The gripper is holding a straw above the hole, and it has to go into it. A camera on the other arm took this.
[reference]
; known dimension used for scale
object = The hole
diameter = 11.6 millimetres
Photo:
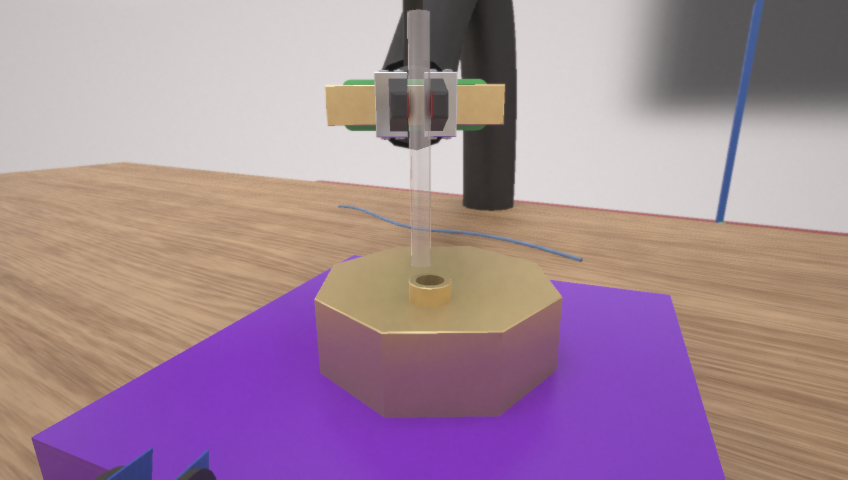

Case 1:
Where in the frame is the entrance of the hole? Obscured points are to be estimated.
[430, 280]
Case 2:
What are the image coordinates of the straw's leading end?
[421, 264]
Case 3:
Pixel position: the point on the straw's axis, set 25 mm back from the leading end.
[420, 203]
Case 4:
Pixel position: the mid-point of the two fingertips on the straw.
[419, 105]
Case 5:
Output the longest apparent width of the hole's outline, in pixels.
29
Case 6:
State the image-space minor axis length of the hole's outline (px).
10
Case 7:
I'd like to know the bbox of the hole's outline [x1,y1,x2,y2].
[415, 275, 444, 285]
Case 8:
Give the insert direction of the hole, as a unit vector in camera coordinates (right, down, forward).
[0.01, 0.96, 0.28]
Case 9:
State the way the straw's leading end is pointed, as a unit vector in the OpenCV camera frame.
[0.01, 0.96, 0.27]
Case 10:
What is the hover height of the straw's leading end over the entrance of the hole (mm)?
5.9
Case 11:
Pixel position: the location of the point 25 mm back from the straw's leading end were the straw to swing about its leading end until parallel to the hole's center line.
[420, 203]
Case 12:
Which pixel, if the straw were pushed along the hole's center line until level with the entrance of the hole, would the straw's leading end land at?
[421, 278]
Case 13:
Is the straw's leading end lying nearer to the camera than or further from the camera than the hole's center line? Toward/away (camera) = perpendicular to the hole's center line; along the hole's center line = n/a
Further
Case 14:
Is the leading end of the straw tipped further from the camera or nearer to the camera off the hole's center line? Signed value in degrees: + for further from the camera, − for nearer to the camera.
-1
